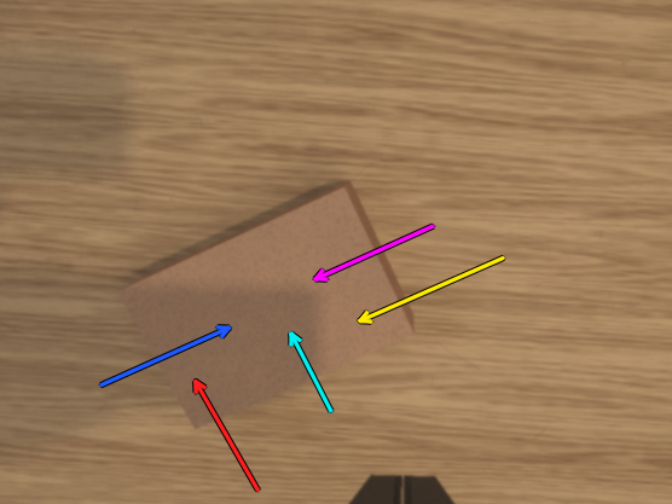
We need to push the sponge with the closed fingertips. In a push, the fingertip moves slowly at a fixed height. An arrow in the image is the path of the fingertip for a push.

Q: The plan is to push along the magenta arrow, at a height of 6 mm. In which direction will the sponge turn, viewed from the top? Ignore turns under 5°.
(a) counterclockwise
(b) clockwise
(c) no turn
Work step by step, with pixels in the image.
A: The push goes from (432, 226) to (315, 278).
In the image, it goes mostly left.
The center of mass is at (273, 303). Projected to the push's height, it's at (277, 298).
The push's line passes through the center of mass.
Pushing left, through the center of mass, slides it with almost no turn.
Answer: c
